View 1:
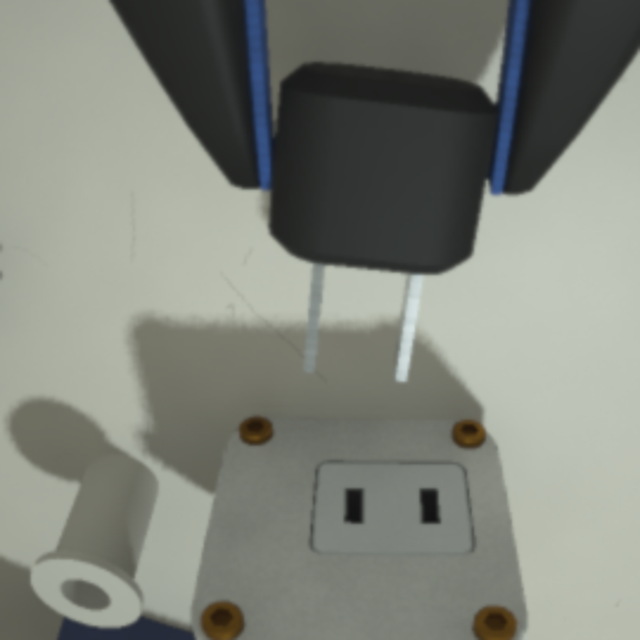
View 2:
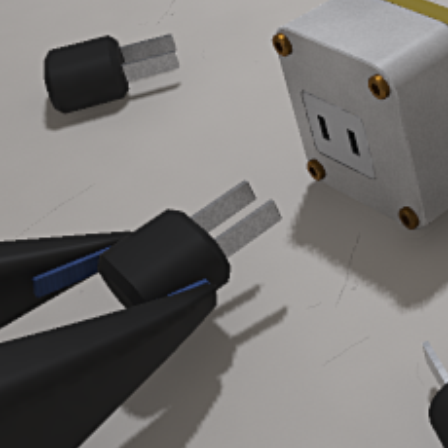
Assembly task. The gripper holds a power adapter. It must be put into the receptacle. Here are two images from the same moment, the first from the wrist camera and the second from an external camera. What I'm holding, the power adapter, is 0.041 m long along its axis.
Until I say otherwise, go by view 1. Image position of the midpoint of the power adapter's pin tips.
(355, 367)
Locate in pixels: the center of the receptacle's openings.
(392, 505)
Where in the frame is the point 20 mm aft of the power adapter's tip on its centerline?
(371, 234)
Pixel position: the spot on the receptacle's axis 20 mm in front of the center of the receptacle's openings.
(396, 417)
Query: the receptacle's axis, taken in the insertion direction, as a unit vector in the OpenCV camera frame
[-0.03, 0.83, 0.56]
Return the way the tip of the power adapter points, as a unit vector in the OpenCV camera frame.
[-0.13, 0.88, 0.45]
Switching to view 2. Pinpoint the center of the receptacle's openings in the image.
(338, 135)
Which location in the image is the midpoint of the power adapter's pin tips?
(264, 198)
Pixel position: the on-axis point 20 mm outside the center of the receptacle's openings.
(279, 172)
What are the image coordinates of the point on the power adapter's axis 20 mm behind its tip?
(196, 245)
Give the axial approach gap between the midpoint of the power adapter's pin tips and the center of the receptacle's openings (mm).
29.5
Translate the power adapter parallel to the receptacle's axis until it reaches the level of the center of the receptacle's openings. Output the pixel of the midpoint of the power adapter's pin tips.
(352, 141)
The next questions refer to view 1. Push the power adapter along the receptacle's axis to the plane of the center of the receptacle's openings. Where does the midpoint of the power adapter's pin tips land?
(355, 506)
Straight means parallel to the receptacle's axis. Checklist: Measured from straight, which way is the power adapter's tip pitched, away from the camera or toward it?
The tip is pitched 7° toward the camera.
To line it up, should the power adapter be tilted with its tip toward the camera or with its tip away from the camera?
Tilt it 7° with its tip away from the camera.
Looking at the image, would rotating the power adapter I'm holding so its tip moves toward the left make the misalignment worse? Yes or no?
Yes
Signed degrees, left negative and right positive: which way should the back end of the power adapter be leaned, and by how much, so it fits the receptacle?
-6°
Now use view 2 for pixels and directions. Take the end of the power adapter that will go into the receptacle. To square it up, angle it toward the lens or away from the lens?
Away from the lens
